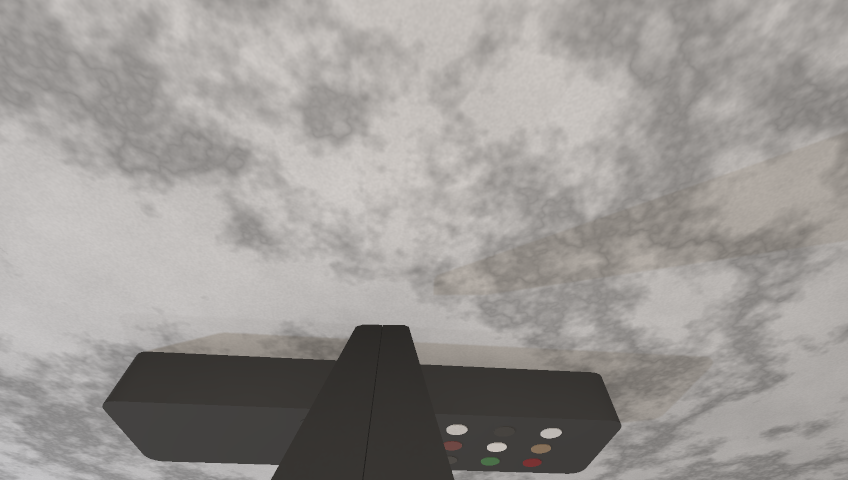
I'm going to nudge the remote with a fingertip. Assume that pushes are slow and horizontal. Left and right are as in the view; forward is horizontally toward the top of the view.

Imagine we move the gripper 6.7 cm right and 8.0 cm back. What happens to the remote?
It slides, and turns clockwise by about 25° (seen from above).

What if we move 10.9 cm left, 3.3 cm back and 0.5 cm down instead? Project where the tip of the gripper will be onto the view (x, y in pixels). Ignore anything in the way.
[70, 382]
